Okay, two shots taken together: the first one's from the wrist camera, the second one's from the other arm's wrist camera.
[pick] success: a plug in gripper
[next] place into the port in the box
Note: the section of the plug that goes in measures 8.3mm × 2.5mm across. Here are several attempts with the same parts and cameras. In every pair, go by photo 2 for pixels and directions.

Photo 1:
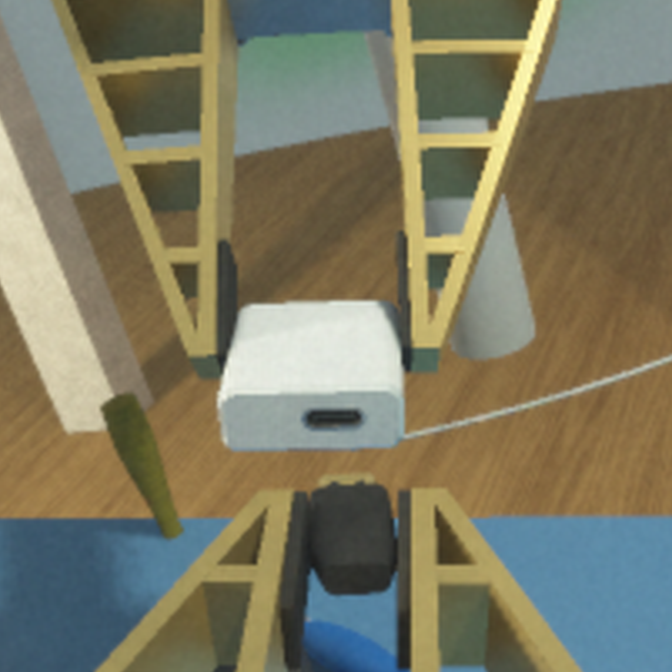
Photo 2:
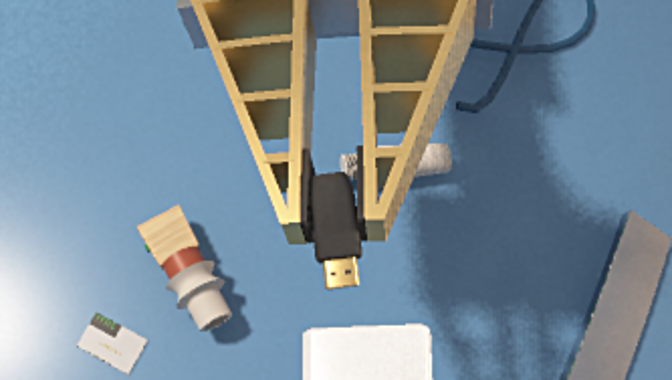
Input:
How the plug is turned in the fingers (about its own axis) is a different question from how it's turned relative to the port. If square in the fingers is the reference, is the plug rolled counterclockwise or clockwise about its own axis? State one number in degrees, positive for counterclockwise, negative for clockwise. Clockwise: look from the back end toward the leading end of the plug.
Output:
+0.6
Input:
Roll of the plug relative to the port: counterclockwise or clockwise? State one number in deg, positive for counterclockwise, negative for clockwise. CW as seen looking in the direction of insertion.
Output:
0.0
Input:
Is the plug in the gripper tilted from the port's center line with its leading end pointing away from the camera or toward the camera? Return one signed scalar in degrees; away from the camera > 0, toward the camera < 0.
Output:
+9.5
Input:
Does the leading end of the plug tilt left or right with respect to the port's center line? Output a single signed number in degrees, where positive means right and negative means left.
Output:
+5.1
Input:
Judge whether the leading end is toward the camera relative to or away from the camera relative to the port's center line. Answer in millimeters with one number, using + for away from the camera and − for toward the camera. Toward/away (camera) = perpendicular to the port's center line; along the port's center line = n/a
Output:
+3.3
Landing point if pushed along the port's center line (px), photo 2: x=343, y=337

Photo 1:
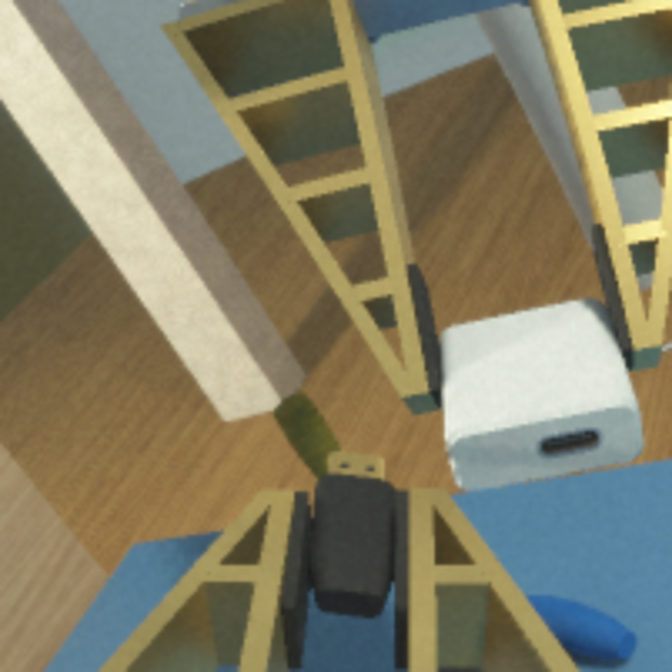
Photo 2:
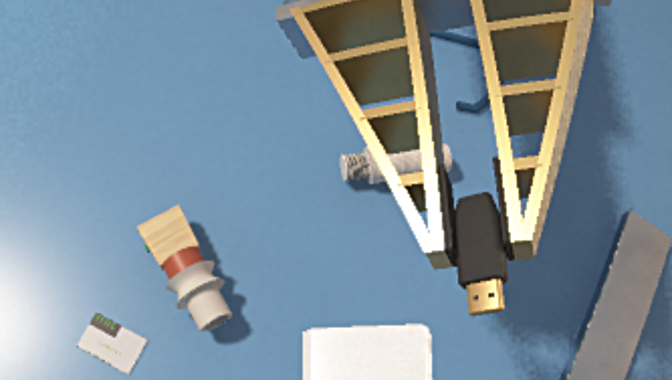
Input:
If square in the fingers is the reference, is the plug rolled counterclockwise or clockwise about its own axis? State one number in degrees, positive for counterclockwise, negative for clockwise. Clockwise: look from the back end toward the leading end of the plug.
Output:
-10.5
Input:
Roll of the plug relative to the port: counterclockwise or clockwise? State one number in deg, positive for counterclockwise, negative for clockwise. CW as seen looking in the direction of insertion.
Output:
-23.6
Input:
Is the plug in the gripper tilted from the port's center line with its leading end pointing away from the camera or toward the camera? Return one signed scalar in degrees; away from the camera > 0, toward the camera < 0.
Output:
-2.1
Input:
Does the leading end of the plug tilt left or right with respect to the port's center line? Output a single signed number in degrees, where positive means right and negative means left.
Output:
0.0
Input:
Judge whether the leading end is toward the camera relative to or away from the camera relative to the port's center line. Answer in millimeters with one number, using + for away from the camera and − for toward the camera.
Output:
-5.0
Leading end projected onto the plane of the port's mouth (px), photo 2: x=487, y=320
